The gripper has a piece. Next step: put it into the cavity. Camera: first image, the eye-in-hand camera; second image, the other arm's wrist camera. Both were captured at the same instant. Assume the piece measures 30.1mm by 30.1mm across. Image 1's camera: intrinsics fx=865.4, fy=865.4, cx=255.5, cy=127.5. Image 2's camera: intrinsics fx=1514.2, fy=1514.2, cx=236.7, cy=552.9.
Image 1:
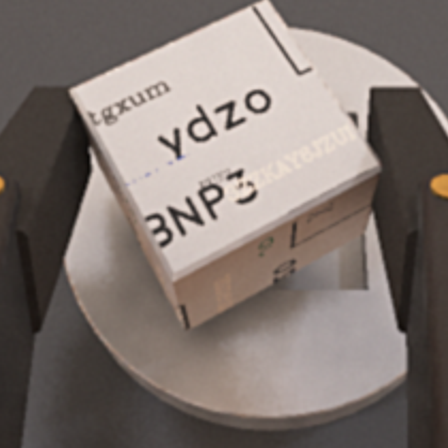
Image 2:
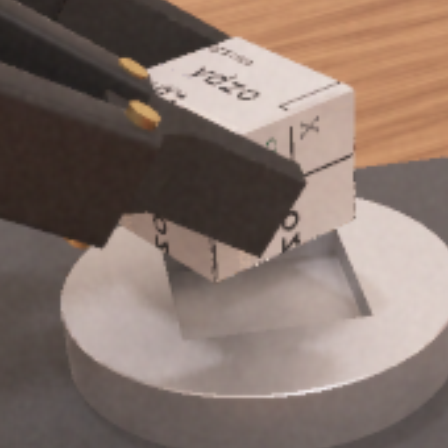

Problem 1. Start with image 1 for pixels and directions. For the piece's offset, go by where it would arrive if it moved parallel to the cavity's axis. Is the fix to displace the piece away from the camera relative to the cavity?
Yes
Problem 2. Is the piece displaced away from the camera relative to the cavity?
No
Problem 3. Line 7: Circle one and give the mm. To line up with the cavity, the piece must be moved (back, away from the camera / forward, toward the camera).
Back, away from the camera, 4.0 mm
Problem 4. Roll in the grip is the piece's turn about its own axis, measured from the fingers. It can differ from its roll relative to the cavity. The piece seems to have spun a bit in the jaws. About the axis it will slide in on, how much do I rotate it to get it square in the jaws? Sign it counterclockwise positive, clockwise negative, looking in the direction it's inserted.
-29°
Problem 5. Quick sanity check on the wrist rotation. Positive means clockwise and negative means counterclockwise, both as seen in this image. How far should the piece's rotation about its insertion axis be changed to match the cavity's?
29°
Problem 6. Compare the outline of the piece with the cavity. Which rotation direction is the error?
Counterclockwise
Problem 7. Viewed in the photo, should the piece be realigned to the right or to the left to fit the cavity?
Right
